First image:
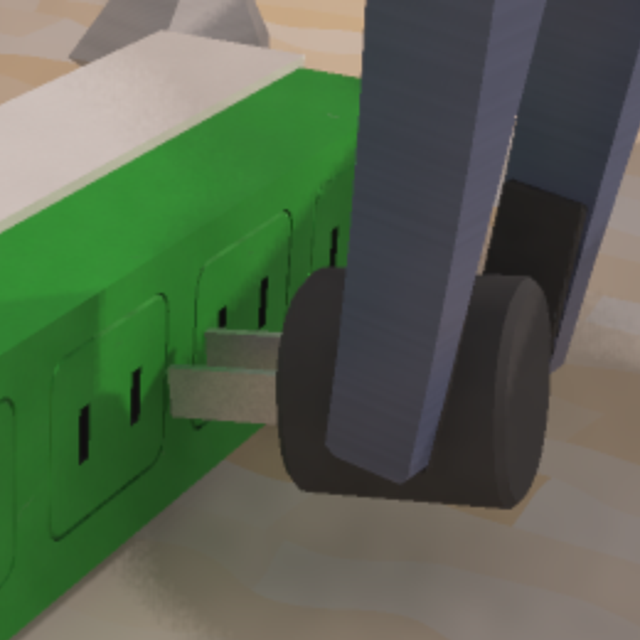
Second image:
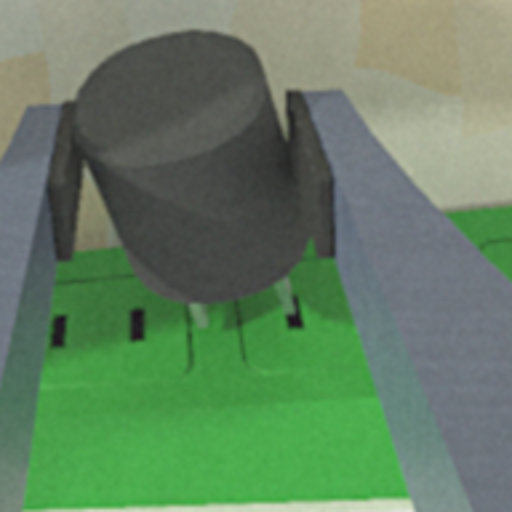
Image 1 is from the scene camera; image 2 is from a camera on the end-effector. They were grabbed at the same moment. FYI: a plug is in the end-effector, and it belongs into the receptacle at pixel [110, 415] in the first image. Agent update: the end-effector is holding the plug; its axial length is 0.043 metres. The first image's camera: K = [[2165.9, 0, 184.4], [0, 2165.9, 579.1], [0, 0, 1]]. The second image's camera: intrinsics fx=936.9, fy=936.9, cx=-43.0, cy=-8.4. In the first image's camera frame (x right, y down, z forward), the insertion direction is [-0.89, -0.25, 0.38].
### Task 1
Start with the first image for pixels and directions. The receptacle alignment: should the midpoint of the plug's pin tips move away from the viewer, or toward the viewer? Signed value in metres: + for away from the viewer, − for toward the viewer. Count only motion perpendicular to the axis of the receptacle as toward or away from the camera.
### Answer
-0.011

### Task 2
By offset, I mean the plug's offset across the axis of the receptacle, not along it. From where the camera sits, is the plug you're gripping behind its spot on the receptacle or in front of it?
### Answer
Behind

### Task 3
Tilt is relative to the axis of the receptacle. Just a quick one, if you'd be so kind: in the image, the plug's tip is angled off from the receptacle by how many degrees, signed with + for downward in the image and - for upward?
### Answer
+9.1°

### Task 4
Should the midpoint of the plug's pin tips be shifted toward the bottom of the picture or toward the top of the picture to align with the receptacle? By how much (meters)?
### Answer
down, 0.007 m

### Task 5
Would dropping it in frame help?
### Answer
Yes

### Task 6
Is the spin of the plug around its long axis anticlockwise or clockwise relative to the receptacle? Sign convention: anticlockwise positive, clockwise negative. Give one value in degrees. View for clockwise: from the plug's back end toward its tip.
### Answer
0.0

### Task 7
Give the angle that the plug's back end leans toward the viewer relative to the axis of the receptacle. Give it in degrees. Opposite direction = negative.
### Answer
-2.7

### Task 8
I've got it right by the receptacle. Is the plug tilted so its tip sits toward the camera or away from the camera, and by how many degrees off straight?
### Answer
Tip toward the camera, 2.7°
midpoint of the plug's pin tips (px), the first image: (187, 371)
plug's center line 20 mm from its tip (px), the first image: (342, 381)
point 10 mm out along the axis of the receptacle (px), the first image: (184, 434)
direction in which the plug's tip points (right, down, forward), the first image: [-0.93, -0.10, 0.35]
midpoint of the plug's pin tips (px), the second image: (244, 305)
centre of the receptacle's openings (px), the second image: (336, 308)
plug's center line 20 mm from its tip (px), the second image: (209, 211)
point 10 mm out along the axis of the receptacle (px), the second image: (329, 255)
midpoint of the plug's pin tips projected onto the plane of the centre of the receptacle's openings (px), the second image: (247, 323)
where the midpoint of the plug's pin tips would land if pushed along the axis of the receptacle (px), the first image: (161, 365)

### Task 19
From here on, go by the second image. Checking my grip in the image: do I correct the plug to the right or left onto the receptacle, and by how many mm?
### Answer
Right, 13 mm
